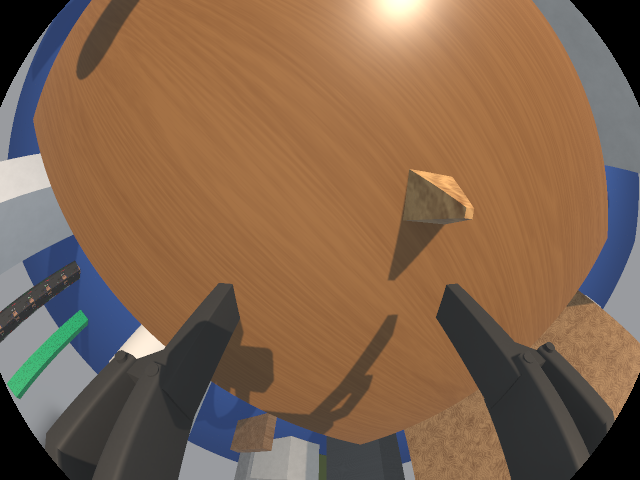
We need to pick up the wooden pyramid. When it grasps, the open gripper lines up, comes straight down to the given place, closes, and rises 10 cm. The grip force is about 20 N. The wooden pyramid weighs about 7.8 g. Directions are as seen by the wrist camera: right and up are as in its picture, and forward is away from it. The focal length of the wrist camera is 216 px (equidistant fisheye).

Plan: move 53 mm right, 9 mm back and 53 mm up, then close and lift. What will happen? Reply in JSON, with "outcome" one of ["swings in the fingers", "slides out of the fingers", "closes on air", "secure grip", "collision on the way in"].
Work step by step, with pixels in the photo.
Open fingertips: (351, 182) and (518, 201)
Their height above the table: 24 mm
Way in: clear.
The fingers overlap it by 16 mm from their tips.
Width at the pads: 13 mm
Once gripped, the pads press on it about 15° from head-on.
Weight: about 7.8 g
Center of mass: (438, 201), 2 mm horizontally from the middle of where it's gripped
The pads can hold that.
Answer: {"outcome": "secure grip"}
